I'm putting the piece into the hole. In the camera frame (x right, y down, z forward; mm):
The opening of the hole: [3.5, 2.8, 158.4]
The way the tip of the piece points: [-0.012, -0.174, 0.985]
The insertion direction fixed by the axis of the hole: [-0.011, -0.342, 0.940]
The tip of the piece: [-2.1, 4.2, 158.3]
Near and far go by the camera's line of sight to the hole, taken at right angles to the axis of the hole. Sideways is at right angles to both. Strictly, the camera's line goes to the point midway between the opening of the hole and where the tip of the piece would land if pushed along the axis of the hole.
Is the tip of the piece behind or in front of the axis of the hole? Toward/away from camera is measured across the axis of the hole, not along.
behind

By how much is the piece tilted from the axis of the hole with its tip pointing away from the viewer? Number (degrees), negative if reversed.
+10

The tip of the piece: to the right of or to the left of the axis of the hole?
left
